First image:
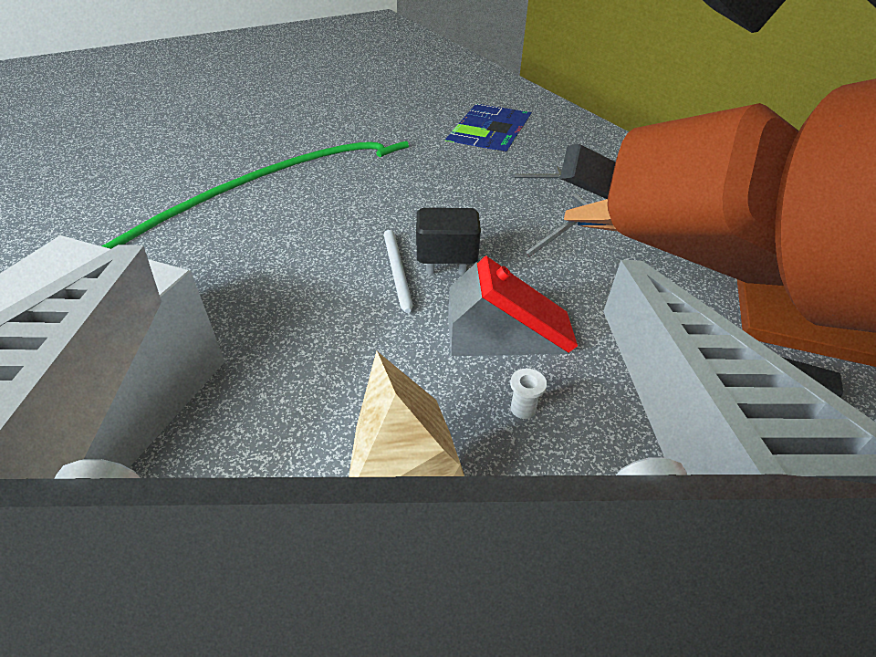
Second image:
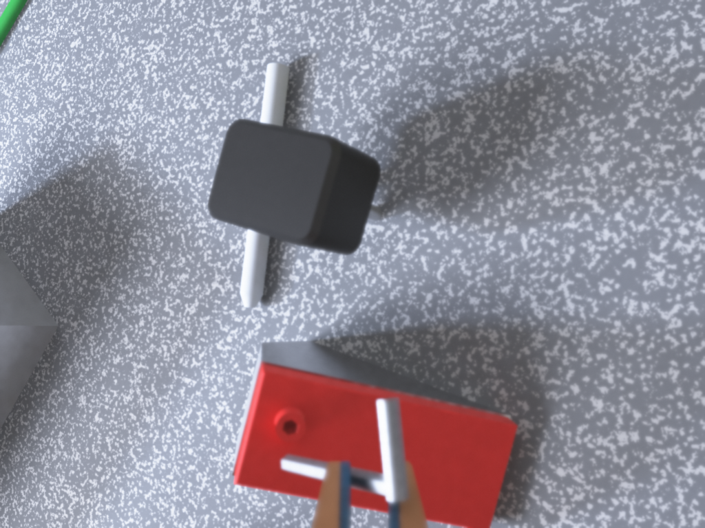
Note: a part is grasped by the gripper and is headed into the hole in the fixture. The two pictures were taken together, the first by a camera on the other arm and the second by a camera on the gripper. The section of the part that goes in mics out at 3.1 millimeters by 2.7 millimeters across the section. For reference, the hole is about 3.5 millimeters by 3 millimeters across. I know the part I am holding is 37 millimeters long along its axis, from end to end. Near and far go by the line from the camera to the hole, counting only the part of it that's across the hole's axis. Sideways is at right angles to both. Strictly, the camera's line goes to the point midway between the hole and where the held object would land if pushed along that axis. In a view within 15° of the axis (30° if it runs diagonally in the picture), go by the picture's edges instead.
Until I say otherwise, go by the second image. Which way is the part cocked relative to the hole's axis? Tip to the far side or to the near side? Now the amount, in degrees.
far side, 12.9°

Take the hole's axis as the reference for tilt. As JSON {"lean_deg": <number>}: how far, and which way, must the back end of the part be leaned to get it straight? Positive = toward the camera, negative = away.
{"lean_deg": -12.9}

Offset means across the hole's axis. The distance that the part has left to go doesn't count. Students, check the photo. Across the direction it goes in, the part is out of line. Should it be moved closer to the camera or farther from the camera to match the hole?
Closer

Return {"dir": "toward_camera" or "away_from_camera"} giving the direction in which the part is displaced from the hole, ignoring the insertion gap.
{"dir": "away_from_camera"}

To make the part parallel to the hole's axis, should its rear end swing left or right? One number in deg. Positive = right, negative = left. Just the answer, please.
-25.3

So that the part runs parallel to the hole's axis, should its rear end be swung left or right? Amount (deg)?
left, 25.3°

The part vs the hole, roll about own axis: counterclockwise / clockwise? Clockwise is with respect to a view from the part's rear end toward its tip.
counterclockwise

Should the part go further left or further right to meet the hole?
right

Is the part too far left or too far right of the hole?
left
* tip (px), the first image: (527, 254)
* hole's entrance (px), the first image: (506, 271)
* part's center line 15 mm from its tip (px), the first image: (554, 235)
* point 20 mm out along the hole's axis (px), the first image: (537, 243)
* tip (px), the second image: (287, 462)
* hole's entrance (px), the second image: (290, 427)
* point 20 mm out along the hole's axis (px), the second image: (294, 465)
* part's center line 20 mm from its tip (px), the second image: (341, 475)
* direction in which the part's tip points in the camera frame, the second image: [-0.53, 0.17, 0.83]
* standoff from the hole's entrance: 13.7 mm
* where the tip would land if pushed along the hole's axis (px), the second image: (285, 436)
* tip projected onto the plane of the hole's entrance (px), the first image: (506, 273)

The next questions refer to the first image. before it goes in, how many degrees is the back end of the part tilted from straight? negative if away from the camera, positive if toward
-27.7°
